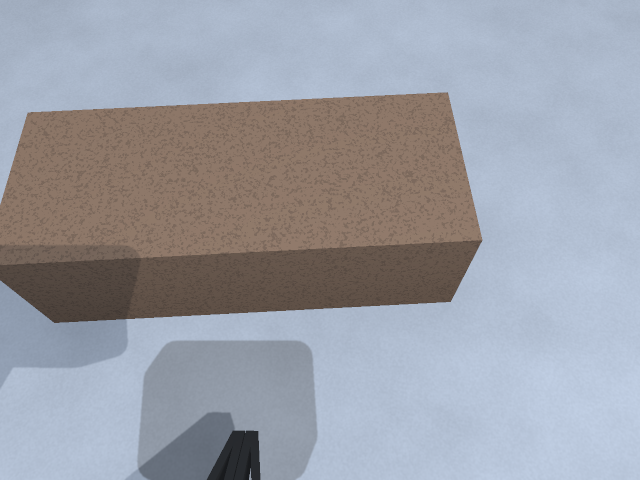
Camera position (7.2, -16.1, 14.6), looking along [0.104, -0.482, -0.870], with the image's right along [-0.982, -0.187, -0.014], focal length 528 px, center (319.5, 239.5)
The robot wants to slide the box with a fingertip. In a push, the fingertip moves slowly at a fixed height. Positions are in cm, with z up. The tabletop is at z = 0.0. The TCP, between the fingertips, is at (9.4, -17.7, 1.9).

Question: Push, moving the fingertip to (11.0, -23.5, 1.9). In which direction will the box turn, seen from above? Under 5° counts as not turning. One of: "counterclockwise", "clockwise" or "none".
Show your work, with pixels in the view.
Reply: The push goes from (245, 438) to (244, 216).
In the view, it goes mostly up.
The center of mass is at (246, 210).
The push's line passes through the center of mass.
Pushing up, through the center of mass, slides it with almost no turn.
Answer: none
